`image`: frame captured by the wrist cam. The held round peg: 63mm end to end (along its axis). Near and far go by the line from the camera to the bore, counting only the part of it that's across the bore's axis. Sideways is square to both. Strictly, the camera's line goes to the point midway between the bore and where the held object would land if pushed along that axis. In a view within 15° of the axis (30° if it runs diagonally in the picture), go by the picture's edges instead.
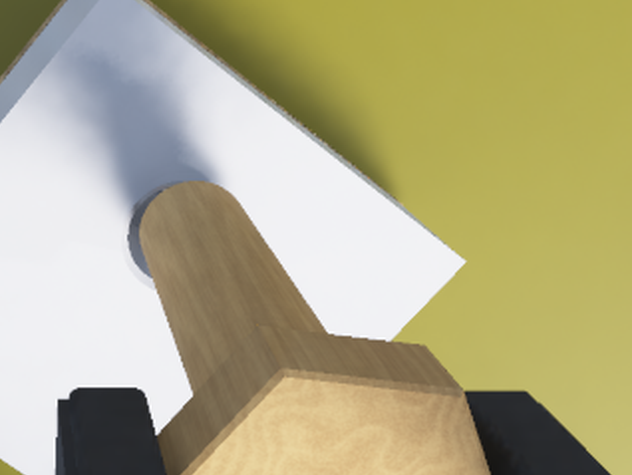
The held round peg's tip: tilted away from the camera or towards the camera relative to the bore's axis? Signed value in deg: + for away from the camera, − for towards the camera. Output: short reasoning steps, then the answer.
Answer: If it were straight, the held round peg would be seen about 27° from end-on
It's seen about 27° from end-on
Its tail end leans 27 - 27 = 0°
Answer: 0
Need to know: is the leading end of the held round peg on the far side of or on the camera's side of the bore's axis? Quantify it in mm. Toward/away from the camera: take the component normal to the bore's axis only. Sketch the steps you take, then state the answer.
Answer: Tip at [193, 231], bore at [183, 239]
Gap along the axis ≈ 6.5 mm
Pushed straight in, it lands at [185, 215]
Its miss has a component of 20.5 px towards the camera
Scale that way ≈ 5.56 px/mm
Offset = 20.5 / 5.56 = 3.7 mm
Answer: 3.7 mm to the camera's side
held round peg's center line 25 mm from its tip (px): [232, 310]
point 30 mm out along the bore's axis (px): [227, 332]
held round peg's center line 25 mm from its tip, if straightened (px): [232, 310]
